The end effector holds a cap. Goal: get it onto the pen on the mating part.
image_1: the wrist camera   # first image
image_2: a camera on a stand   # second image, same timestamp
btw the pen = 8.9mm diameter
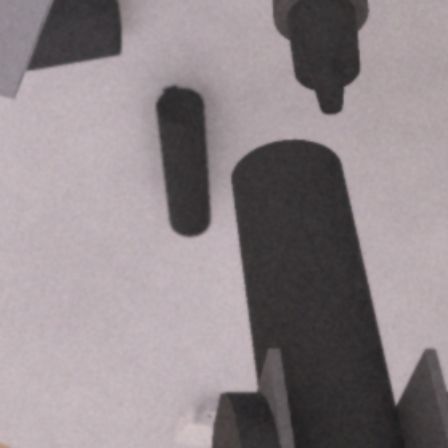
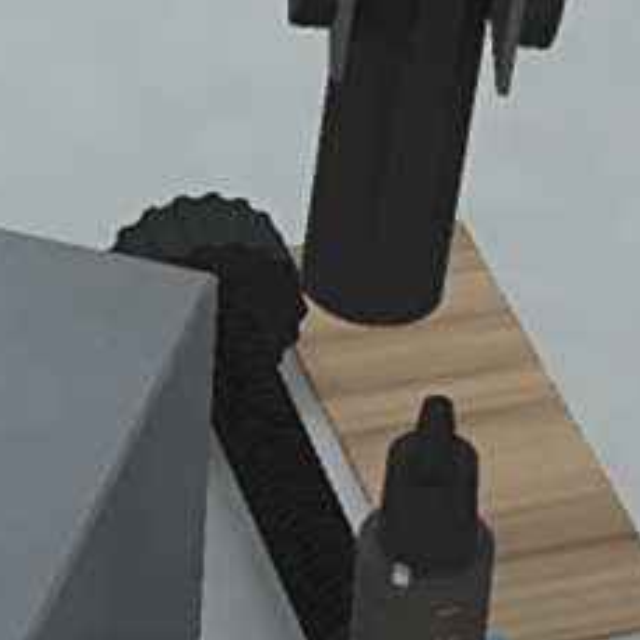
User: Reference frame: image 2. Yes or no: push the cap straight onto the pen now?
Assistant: No. Tilt the cap's tail end 3.8 deg left and 2.9 deg to the near side, pivoting on its leading end. Shift the cap 6.5 mm right and 1.2 mm to the near side. Then slide it straight on.
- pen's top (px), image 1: (331, 107)
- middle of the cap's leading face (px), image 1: (286, 173)
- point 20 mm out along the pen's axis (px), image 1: (348, 249)
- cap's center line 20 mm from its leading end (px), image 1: (313, 330)
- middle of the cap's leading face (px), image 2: (370, 286)
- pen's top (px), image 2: (437, 404)
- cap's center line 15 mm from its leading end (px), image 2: (393, 140)
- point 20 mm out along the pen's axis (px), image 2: (453, 220)
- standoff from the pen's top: 11.4 mm
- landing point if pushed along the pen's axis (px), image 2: (363, 389)
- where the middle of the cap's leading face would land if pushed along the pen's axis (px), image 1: (280, 96)
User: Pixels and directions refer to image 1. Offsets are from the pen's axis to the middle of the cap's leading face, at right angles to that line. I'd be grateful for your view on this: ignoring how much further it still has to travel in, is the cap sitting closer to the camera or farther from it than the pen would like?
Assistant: closer
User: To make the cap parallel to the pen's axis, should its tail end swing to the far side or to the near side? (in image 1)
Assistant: far side
